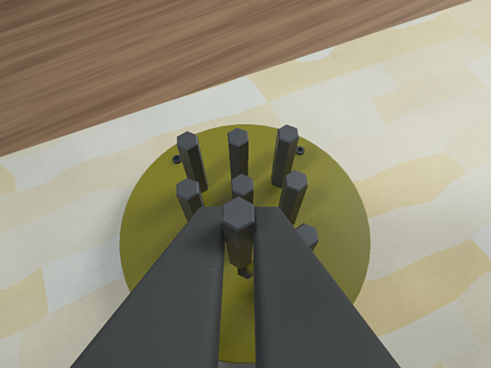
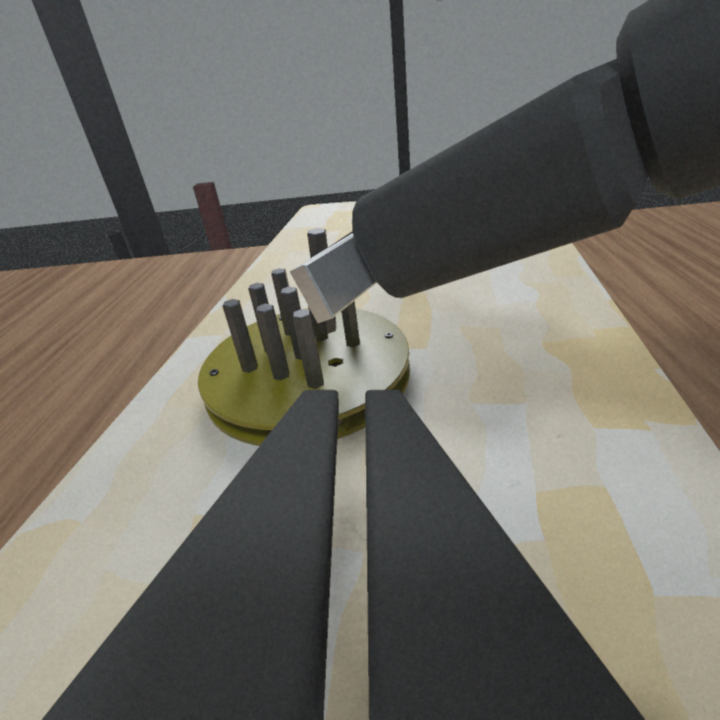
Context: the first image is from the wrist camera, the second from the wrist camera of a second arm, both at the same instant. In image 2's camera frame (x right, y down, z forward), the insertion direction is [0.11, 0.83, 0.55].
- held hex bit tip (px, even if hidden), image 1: (240, 257)
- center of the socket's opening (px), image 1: (246, 268)
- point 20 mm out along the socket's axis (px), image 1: (247, 253)
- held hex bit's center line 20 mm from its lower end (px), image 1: (239, 241)
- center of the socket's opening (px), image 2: (335, 362)
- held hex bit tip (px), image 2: (328, 329)
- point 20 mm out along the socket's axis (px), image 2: (329, 323)
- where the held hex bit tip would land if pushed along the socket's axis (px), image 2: (334, 364)
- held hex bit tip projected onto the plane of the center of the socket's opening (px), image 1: (241, 270)
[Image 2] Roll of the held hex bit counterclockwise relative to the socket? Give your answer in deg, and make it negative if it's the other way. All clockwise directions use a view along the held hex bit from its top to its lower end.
-5
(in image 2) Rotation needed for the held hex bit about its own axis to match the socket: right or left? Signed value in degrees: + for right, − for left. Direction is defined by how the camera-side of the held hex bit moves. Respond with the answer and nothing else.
5
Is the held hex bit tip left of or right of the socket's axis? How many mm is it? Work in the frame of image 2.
0.7 mm left
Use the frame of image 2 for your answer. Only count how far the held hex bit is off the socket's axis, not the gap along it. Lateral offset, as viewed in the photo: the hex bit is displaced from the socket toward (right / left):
Left
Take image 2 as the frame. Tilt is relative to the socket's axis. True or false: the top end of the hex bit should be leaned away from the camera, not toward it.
True
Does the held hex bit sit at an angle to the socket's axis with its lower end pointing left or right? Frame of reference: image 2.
left
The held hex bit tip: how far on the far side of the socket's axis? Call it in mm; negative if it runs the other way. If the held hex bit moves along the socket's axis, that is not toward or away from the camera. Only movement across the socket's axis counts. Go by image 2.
-2.2
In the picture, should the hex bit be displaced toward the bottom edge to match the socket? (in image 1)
No
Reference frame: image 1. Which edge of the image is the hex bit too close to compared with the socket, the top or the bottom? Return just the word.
bottom
